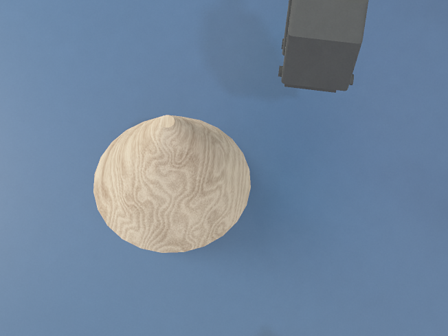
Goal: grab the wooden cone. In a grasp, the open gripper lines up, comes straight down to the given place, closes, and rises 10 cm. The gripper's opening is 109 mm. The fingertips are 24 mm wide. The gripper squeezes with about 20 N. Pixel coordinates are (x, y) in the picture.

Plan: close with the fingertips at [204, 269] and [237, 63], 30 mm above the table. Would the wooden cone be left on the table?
Yes
